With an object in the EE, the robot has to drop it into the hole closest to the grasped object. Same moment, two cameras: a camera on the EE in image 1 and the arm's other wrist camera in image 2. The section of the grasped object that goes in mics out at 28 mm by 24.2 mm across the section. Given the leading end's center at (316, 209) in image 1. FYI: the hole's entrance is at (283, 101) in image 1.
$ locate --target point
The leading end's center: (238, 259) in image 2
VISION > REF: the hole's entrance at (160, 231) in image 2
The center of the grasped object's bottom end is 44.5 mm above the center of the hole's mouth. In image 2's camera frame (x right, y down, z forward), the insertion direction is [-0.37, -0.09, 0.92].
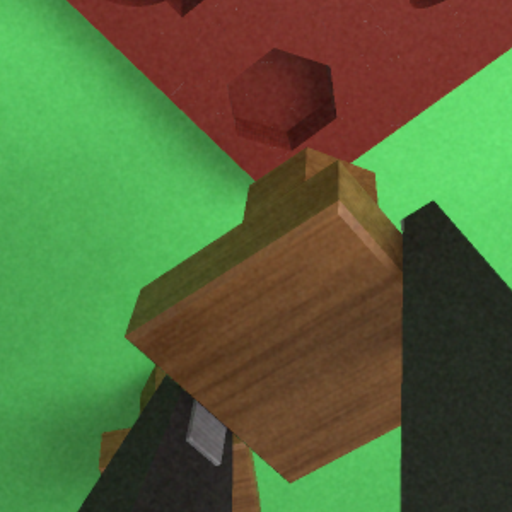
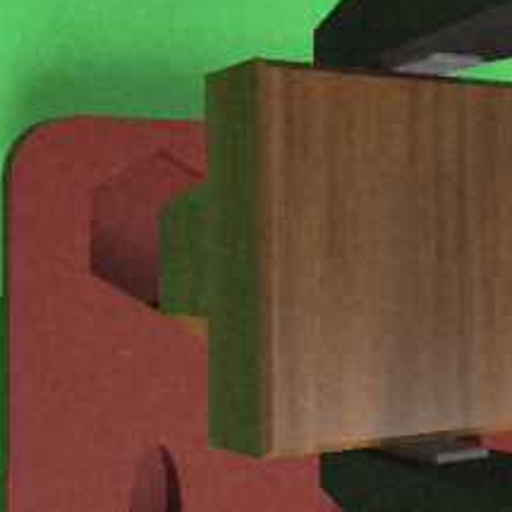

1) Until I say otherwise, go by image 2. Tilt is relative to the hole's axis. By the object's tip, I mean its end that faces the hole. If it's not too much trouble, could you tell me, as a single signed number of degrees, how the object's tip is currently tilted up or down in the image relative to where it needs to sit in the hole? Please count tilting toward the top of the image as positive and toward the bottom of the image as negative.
-7.1°
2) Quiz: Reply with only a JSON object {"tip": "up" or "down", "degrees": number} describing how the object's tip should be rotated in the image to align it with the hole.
{"tip": "up", "degrees": 7.1}
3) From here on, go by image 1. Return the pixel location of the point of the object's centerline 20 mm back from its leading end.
(314, 272)
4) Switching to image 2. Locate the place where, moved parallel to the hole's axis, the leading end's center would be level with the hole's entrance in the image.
(154, 237)
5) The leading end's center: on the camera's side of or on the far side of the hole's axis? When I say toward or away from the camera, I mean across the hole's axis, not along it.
Camera's side
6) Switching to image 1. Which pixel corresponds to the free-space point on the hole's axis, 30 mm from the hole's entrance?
(298, 168)
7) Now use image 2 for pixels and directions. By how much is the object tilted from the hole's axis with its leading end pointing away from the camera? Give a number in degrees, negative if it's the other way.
-7.3
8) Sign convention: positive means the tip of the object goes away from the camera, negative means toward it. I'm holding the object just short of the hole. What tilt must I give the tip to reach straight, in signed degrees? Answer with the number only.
7.3
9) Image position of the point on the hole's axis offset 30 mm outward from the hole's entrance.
(214, 243)
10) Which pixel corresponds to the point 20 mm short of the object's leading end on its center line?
(315, 258)
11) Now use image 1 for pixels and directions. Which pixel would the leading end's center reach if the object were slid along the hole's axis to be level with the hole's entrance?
(289, 102)
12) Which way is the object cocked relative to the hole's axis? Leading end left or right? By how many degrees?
8.5° right
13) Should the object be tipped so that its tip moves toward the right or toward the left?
Its tip should move toward the left.
